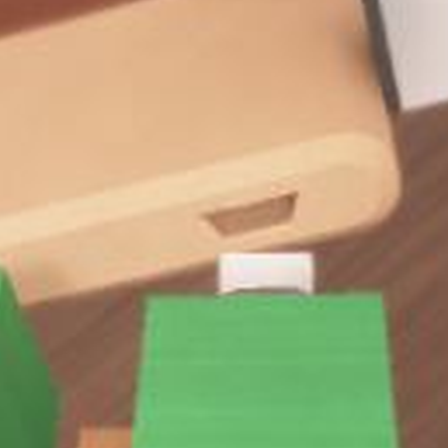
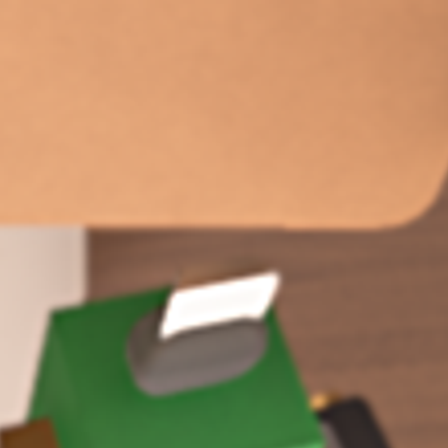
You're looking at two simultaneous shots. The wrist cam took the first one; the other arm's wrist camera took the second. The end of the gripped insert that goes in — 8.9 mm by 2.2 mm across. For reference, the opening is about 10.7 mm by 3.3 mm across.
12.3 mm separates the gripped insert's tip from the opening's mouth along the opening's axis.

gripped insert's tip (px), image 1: (266, 262)
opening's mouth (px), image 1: (253, 219)
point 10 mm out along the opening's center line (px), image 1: (255, 270)
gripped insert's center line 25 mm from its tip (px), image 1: (265, 419)
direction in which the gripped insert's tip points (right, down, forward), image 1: [0.03, -0.66, 0.75]
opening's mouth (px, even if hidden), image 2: (223, 169)
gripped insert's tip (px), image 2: (222, 272)
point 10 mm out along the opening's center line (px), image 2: (205, 235)
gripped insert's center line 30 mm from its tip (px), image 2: (164, 428)
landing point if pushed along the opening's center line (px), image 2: (246, 192)
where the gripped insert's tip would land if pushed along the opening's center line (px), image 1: (262, 200)
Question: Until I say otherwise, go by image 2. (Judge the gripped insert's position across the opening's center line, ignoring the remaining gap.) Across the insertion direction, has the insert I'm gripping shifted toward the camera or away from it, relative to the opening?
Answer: It has shifted toward the camera.
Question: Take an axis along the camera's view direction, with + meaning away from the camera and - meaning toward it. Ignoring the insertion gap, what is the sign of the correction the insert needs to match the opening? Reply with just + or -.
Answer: +
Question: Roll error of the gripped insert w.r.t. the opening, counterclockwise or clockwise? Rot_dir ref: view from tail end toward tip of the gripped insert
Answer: clockwise
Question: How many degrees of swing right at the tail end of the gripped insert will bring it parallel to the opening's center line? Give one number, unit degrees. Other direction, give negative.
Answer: 2
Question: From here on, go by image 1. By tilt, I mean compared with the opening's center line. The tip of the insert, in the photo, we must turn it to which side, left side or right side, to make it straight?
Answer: left
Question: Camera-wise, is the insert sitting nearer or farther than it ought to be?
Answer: nearer
